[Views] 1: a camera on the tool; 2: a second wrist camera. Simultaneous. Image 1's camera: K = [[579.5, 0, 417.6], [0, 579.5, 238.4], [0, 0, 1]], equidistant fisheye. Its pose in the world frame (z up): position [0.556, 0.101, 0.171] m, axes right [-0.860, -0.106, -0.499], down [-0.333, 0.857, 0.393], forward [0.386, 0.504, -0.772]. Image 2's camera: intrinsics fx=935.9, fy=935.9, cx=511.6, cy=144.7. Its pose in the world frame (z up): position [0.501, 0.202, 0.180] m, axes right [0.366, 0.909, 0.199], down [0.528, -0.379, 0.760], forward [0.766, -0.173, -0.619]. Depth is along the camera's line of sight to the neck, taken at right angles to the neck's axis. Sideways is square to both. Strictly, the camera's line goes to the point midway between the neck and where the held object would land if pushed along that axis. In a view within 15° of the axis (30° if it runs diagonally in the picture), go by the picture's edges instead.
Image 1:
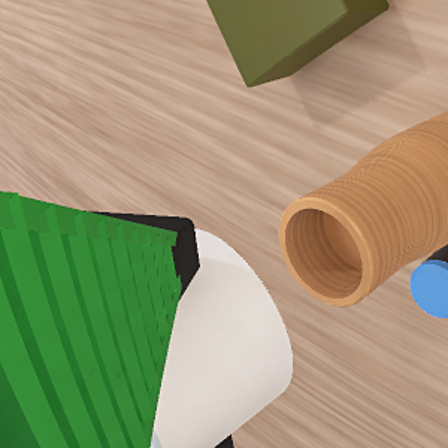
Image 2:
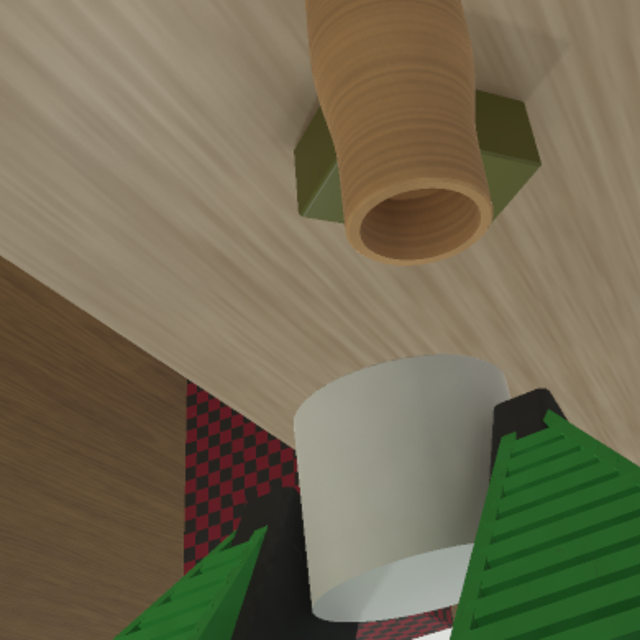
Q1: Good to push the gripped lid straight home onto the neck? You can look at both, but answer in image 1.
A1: No. Tilt the gripped lid's rear end 2.7° toward the camera, pivoting on its leading end. Move the gripped lid 0.6 mm down in the image and 6.7 mm away from the camera. Then guide it straight on.
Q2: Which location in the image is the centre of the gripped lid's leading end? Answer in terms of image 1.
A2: [225, 315]
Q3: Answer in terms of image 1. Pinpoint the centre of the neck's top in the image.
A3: [321, 254]
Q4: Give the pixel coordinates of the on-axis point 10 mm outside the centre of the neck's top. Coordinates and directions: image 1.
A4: [287, 278]
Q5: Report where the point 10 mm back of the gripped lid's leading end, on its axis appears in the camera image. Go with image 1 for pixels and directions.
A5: [173, 349]
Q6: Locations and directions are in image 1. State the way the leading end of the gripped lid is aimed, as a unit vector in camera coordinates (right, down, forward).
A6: [0.54, -0.39, 0.74]
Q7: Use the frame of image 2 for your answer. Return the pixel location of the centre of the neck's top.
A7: [421, 225]
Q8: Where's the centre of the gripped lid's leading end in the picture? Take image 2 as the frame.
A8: [402, 403]
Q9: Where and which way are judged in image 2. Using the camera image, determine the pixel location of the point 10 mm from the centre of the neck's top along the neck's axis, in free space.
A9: [430, 281]
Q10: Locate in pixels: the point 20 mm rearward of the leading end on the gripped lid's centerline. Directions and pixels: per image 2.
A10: [429, 560]
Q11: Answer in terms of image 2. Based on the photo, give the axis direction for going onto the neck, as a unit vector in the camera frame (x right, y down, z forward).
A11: [-0.20, -0.76, 0.62]
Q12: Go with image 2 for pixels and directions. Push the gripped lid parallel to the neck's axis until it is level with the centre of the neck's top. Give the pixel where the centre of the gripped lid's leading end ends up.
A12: [378, 225]
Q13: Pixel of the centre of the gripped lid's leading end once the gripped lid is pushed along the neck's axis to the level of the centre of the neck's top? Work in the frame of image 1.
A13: [340, 238]
